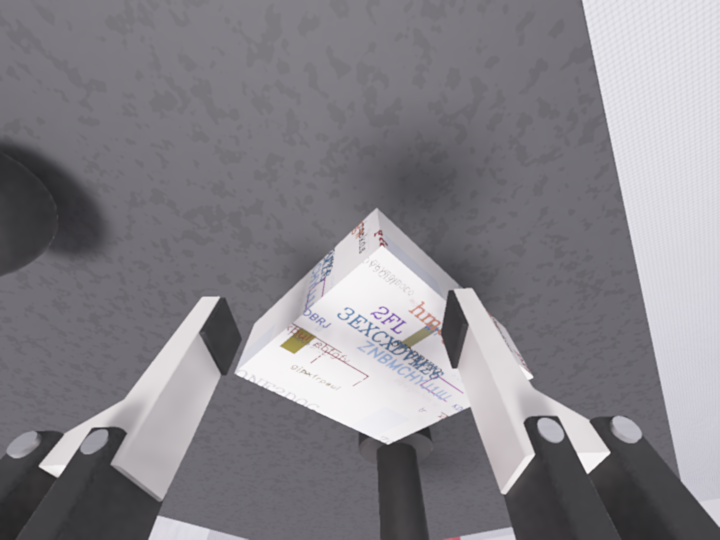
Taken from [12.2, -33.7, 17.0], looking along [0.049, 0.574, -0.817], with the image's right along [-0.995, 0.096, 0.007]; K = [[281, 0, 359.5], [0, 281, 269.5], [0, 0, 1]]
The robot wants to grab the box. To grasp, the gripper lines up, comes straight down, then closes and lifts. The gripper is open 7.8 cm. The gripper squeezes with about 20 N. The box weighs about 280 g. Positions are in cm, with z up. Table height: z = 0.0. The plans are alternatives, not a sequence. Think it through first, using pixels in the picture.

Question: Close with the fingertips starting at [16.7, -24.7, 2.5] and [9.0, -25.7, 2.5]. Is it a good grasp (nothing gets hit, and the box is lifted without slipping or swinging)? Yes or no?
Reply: Open fingertips: [298, 260] and [426, 233]
Their height above the table: 2.5 cm
Way in: clear.
The fingers overlap it by 2.3 cm from their tips.
They meet a corner or a slope.
That's too steep for friction to hold.
Answer: No

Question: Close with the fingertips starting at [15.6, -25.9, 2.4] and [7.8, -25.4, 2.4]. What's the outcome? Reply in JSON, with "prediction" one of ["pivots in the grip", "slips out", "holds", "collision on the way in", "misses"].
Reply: Open fingertips: [313, 240] and [445, 235]
Their height above the table: 2.4 cm
Way in: clear.
The fingers overlap it by 2.4 cm from their tips.
They meet a corner or a slope.
That's too steep for friction to hold.
Answer: {"prediction": "slips out"}
